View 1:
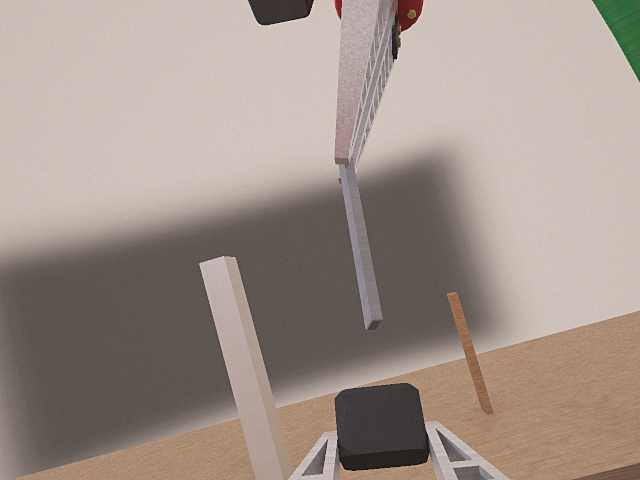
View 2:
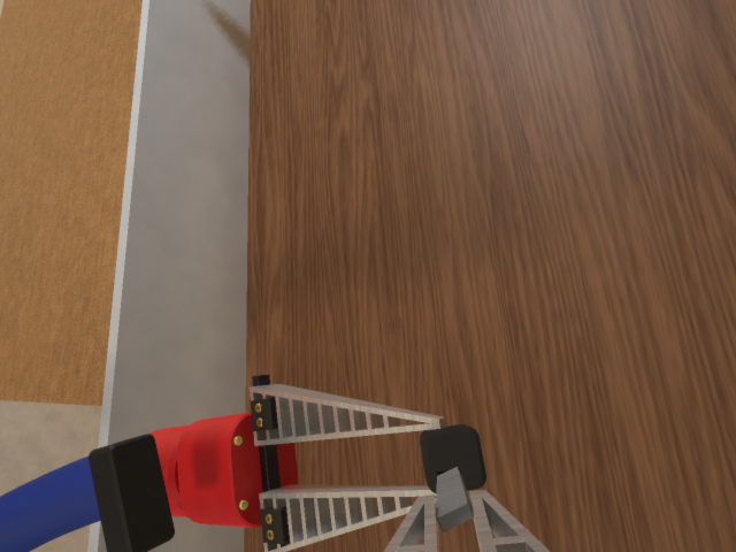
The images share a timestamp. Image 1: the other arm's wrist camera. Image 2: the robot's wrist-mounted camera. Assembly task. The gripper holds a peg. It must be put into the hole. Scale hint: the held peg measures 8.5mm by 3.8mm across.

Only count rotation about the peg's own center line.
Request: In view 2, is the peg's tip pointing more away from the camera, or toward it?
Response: Away
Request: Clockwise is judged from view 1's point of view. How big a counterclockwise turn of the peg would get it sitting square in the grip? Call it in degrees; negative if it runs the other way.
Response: +18
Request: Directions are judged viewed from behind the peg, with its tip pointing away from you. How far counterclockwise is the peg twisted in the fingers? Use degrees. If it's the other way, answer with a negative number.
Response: +18
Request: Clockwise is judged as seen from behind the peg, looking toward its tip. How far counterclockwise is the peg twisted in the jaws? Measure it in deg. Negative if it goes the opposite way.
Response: +18
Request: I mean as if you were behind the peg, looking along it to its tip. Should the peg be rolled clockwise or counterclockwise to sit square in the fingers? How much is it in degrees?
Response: 18° clockwise
